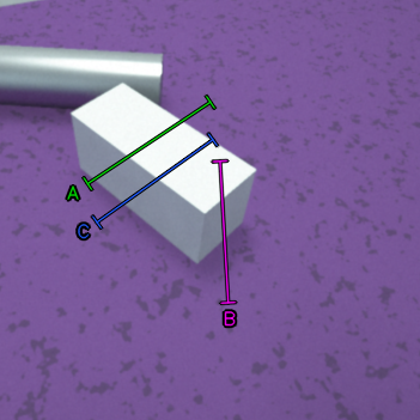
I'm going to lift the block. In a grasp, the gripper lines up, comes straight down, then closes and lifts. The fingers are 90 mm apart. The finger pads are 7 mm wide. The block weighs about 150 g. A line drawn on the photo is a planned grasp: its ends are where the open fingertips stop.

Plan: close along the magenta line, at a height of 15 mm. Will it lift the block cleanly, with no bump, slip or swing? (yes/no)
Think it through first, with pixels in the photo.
Open fingertips: (228, 302) and (220, 161)
Way in: clear.
The fingers overlap it by 29 mm from their tips.
They meet a corner or a slope.
That's too steep for friction to hold.
Answer: no
